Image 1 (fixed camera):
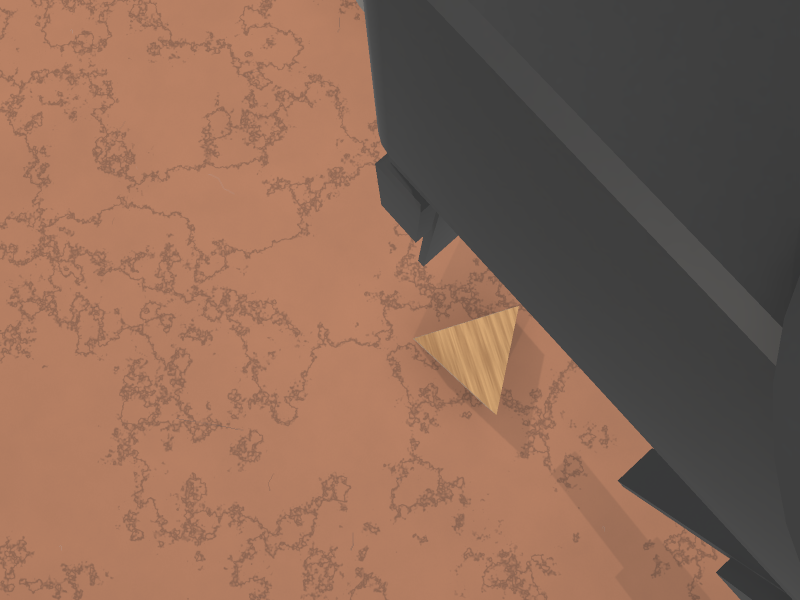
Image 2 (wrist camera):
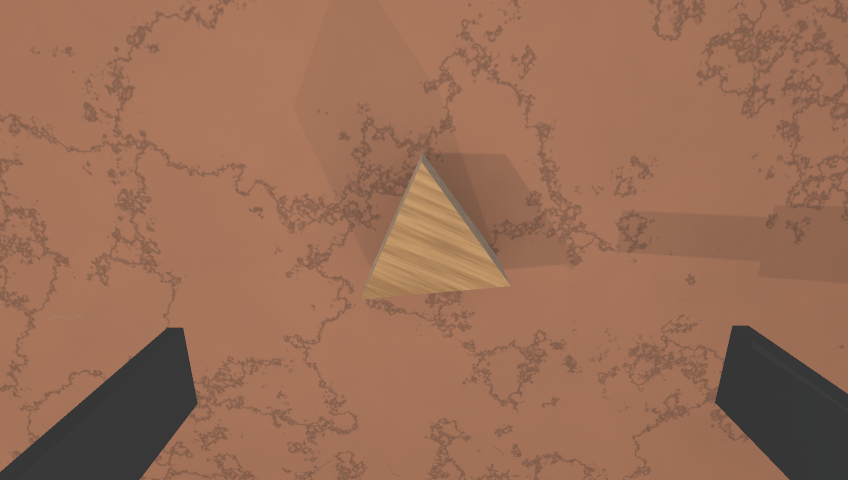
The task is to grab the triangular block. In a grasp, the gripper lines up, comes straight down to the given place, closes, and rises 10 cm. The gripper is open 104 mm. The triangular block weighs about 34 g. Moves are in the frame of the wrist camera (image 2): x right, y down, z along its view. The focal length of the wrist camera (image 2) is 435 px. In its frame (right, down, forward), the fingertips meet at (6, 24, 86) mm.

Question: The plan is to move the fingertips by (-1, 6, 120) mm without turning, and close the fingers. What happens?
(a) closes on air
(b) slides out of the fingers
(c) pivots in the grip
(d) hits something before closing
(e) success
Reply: a

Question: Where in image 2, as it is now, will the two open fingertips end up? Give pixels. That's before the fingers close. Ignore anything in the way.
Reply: (325, 305) and (545, 304)

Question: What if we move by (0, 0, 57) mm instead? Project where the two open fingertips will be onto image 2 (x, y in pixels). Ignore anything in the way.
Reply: (284, 315) and (602, 313)

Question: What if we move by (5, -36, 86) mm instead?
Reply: (319, 210) and (583, 208)
